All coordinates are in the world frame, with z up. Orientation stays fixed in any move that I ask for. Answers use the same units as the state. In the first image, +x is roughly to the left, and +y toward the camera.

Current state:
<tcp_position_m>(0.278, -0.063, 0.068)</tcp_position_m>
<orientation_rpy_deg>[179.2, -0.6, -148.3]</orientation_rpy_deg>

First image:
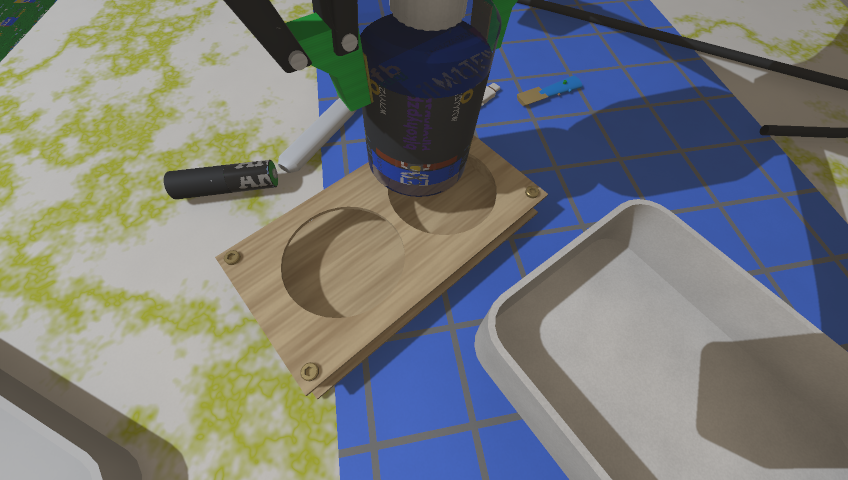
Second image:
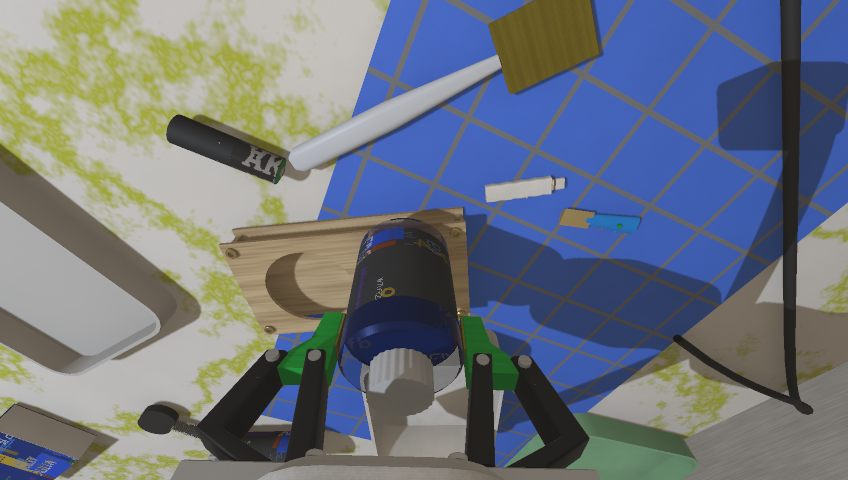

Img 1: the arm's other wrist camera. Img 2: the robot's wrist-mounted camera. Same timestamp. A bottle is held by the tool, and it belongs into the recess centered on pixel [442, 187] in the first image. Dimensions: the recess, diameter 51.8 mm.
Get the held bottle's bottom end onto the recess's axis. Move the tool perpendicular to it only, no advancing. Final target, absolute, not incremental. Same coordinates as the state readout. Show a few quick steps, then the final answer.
Now at (0.278, -0.063, 0.068)
Move by (-0.012, 0.017, 0.000)
x: 0.278 - 0.012 = 0.266
y: -0.063 + 0.017 = -0.046
z: 0.068 + 0.000 = 0.068
So: (0.266, -0.046, 0.068)
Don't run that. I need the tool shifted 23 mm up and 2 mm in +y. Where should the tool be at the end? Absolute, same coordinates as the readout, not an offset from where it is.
(0.278, -0.061, 0.091)
